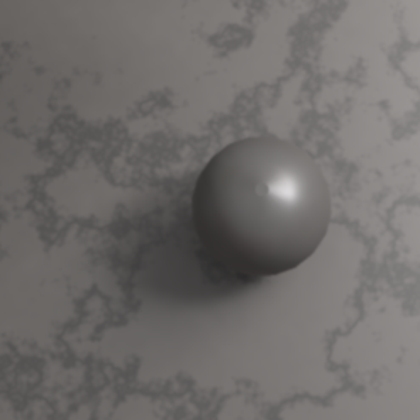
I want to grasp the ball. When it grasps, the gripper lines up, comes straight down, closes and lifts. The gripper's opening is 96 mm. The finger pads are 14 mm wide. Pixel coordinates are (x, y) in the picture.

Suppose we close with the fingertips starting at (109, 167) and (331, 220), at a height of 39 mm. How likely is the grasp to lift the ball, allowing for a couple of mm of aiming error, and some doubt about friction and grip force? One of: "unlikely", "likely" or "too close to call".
too close to call
